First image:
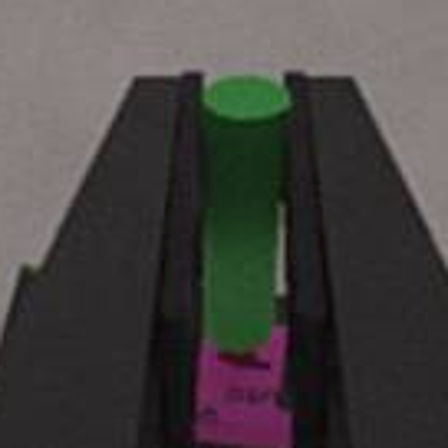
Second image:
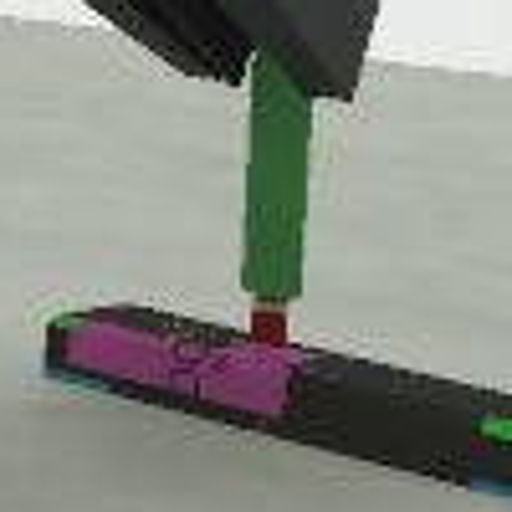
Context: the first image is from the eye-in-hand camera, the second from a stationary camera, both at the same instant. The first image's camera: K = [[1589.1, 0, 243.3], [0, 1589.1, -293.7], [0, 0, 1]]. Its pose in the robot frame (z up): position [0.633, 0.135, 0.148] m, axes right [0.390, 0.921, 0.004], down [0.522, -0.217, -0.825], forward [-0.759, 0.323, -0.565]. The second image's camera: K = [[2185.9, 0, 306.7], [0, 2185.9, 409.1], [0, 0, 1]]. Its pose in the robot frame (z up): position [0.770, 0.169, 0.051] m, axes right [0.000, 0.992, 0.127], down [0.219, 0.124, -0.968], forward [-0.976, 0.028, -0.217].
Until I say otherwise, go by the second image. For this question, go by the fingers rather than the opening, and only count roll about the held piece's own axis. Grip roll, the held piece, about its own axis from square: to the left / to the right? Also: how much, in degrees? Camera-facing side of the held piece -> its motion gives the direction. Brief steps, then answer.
Across its bottom, its midline runs from (251, 341) to (284, 349)
Square in the fingers, that would run from (251, 341) to (284, 349)
So it's rolled about 0°
Answer: 0°

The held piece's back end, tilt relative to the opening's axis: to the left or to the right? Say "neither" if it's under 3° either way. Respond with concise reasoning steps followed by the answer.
Bottom at (267, 345)
20 mm back along its center line: (278, 159)
If it were straight, that would be at (292, 153)
The difference has a component of 12.8 px to the left
At about 9.95 px/mm, that's 12.8 / 9.95 = 1.3 mm
Its back end leans asin(1.3 / 20) = 4° that way, so its bottom points to the right
Answer: Left

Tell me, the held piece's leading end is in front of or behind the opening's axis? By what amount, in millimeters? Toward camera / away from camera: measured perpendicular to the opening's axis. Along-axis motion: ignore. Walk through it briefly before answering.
The second image: bottom at (267, 345), opening at (277, 355)
The first image: bottom at (237, 358), opening at (250, 363)
Let g be the gap along the axis, d the offset away from the second image's camera, and s the offset to the right in the second image
s ≈ -1.1 mm
In the second image it looks 0.9 mm out along the axis: 0.98 g + 0.19 d = 0.9
In the first image it looks 0.5 mm out along the axis: 0.55 g + 0.77 d + 0.33 s = 0.5
Solving: g = 0.8 mm, d = 0.5 mm
Answer: Behind, 0.5 mm

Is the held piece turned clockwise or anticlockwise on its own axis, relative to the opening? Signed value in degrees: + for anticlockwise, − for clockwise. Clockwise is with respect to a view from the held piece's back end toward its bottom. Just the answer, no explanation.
7

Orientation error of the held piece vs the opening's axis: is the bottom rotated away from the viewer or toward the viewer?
Away

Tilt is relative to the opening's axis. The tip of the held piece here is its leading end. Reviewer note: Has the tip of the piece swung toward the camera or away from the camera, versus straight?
The tip has swung 11° away from the camera.
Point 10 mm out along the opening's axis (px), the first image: (251, 301)
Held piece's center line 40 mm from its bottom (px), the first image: (244, 155)
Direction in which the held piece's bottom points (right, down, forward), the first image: [-0.02, 0.70, 0.72]
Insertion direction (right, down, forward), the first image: [0.00, 0.82, 0.57]
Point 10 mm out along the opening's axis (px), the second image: (289, 260)
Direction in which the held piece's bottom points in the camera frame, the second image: [-0.06, 0.92, 0.40]
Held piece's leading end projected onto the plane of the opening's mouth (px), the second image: (266, 352)
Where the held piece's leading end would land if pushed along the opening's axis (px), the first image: (237, 362)

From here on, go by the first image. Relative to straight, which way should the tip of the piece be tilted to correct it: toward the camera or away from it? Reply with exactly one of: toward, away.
toward
